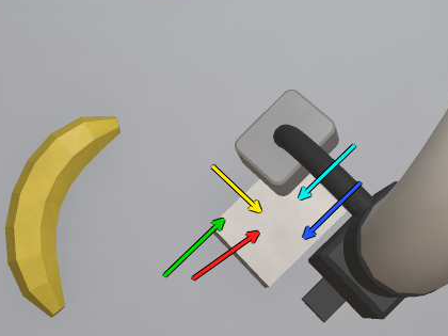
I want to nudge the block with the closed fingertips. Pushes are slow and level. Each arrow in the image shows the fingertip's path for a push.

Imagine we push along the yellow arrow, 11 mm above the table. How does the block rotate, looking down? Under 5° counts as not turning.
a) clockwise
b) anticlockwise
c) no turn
c
